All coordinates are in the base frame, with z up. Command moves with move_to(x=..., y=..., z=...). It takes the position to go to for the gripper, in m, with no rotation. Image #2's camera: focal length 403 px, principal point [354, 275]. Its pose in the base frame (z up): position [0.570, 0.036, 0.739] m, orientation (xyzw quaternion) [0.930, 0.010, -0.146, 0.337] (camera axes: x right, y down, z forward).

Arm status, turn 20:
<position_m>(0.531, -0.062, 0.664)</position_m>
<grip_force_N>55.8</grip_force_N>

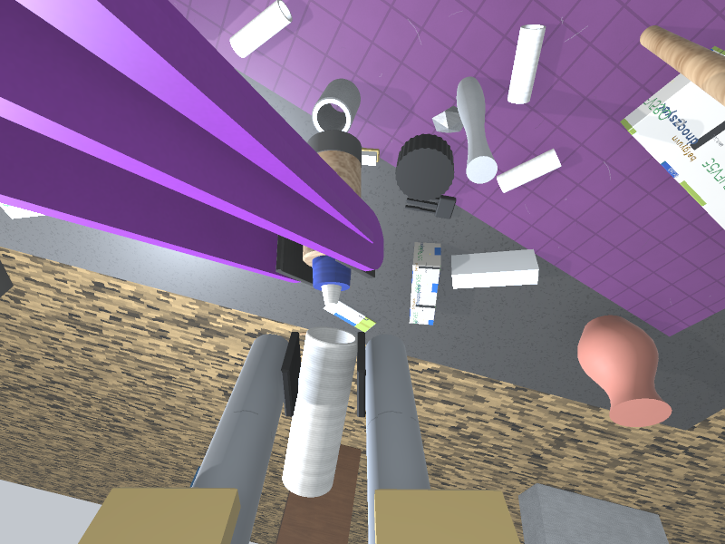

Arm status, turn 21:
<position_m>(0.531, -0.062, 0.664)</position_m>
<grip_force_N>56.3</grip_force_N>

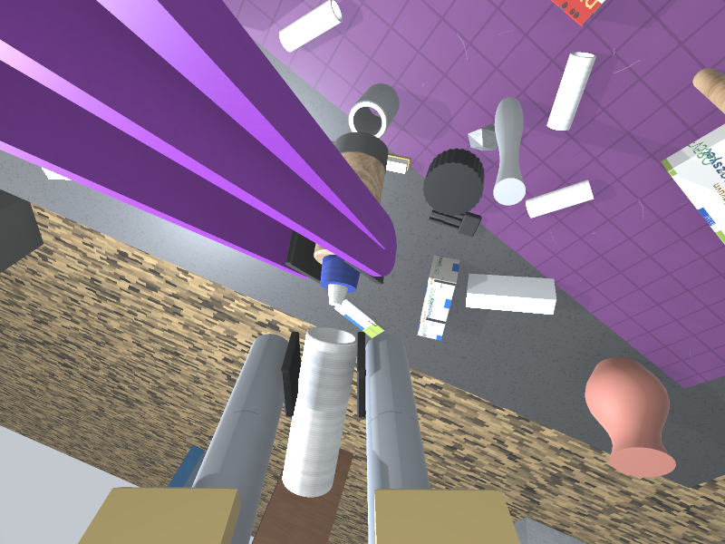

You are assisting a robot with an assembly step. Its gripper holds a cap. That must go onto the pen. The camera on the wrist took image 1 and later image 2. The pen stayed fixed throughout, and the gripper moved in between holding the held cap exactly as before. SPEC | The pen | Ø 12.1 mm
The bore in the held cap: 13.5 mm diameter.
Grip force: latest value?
56.3 N
